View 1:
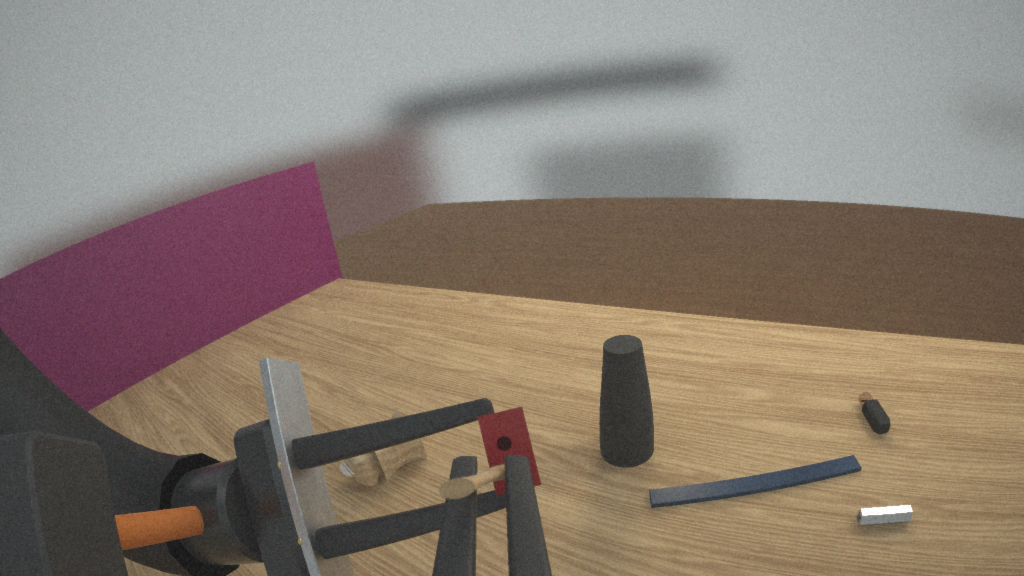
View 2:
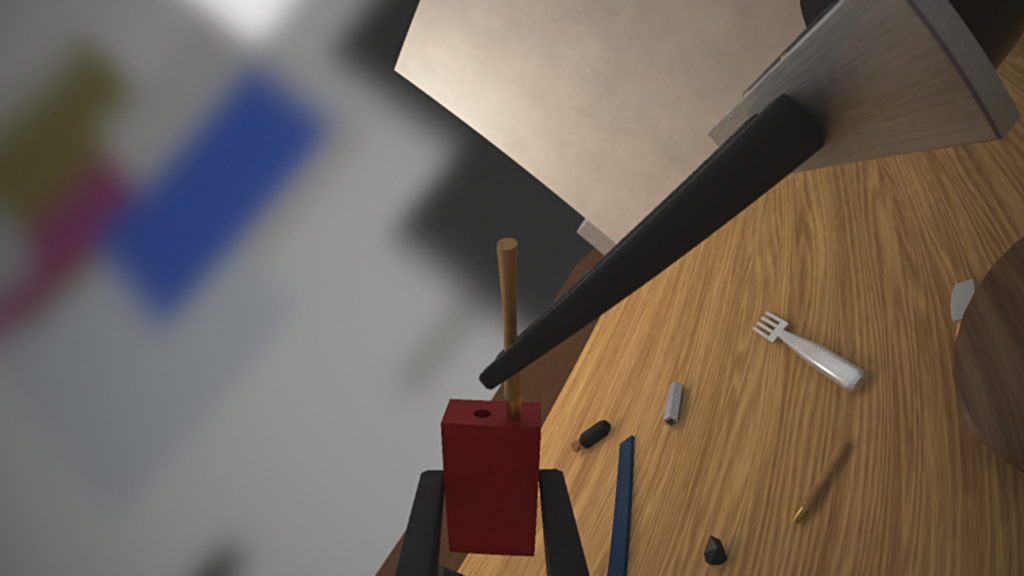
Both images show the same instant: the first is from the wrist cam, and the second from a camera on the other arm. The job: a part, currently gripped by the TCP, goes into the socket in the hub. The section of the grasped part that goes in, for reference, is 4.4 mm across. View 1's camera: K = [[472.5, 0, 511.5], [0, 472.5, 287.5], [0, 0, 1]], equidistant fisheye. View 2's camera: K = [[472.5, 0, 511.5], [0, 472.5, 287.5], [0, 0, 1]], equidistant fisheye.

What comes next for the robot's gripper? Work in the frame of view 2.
Tilt the part's rear end 3 deg right and 10 deg farther from the camera, pivoting on its tip. Shift the part 8 mm left and 3 mm farther from the camera. Then slide it straight in.
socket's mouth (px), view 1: [504, 443]
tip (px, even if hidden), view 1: [504, 470]
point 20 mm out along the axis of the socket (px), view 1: [501, 445]
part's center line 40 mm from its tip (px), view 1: [467, 484]
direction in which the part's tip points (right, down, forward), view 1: [0.20, 0.29, 0.94]
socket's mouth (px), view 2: [482, 413]
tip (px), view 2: [513, 416]
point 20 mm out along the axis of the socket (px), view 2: [481, 345]
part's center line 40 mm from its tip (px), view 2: [508, 277]
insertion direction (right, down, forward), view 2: [-0.01, 0.97, 0.22]
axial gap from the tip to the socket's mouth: 1 mm
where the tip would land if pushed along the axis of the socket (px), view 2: [513, 418]
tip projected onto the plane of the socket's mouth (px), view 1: [504, 470]
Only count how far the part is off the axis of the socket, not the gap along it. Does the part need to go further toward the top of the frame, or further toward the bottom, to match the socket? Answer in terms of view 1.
Further toward the top
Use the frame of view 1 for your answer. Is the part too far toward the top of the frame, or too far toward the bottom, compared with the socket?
Too far toward the bottom
